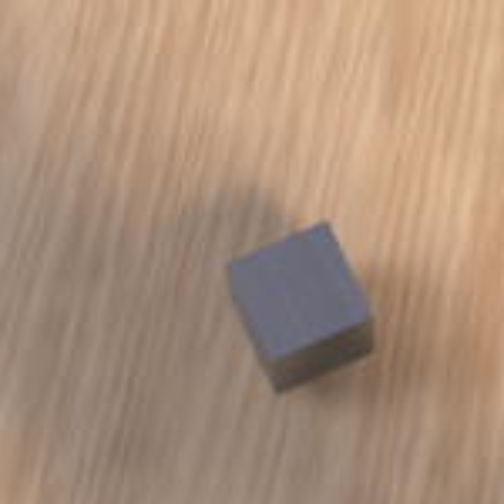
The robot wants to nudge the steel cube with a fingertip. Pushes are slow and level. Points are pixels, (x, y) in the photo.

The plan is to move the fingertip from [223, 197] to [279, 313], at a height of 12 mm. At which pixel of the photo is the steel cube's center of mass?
[300, 308]

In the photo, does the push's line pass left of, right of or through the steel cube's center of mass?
Left of it

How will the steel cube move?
It slides, and turns counterclockwise by about 40° (seen from above).
